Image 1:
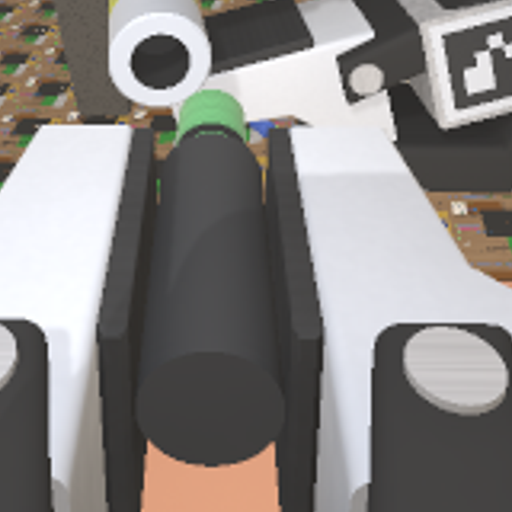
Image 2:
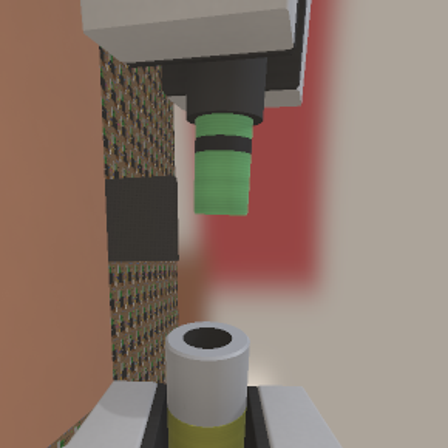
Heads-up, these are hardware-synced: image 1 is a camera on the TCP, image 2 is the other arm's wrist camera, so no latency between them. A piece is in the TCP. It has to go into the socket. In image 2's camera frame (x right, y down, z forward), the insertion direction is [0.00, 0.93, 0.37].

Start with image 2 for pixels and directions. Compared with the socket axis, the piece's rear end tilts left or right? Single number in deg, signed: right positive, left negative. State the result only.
1
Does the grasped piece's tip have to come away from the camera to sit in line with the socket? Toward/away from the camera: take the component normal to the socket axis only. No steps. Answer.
Yes
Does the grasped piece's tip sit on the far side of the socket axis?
No
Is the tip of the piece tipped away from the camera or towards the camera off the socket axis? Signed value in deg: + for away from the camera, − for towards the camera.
-7
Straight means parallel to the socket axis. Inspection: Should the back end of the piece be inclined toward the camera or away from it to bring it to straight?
The back end should be inclined 7° toward the camera.
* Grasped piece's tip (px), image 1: (211, 117)
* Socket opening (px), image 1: (160, 62)
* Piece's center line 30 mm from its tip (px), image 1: (210, 345)
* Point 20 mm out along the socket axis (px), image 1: (171, 145)
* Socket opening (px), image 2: (207, 337)
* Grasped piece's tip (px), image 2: (220, 214)
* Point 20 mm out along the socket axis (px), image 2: (209, 204)
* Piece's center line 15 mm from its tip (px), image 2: (225, 80)
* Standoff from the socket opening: 19.3 mm
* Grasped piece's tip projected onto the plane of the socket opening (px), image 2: (217, 352)
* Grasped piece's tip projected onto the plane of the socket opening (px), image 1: (193, 41)
